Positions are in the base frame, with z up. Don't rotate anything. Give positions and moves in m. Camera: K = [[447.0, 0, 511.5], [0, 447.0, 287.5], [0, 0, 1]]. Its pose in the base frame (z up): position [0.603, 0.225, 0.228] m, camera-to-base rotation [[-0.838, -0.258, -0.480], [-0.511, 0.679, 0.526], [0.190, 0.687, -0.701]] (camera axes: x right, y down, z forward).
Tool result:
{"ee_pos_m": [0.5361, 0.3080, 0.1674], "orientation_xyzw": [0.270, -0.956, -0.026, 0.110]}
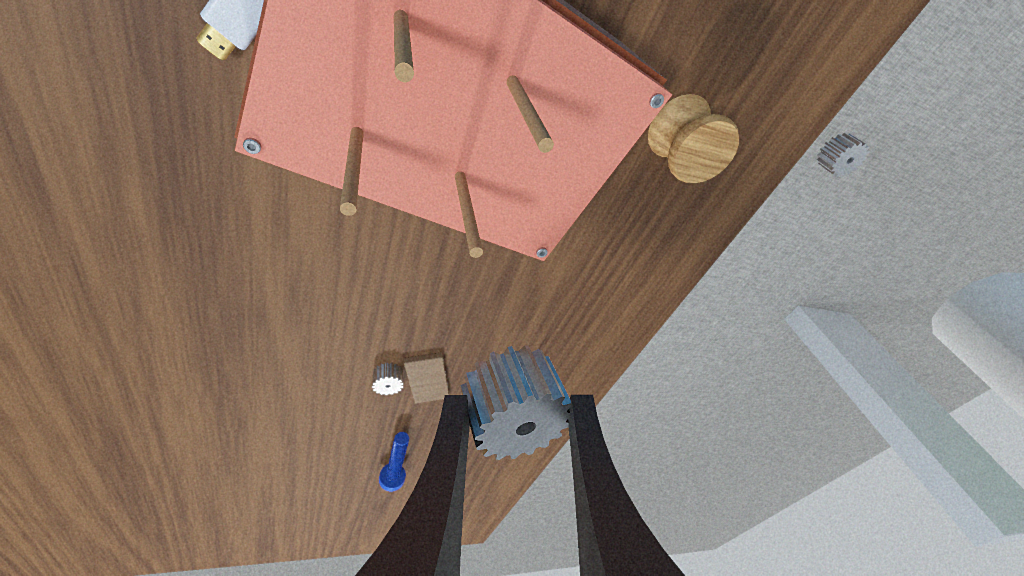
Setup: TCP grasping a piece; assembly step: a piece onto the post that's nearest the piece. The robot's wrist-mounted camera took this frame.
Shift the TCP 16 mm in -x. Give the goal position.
[0.5201, 0.3080, 0.1674]

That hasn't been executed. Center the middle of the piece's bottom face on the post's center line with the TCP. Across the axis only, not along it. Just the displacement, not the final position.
[-0.0002, 0.0019, 0.0000]

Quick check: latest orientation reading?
[0.270, -0.956, -0.026, 0.110]
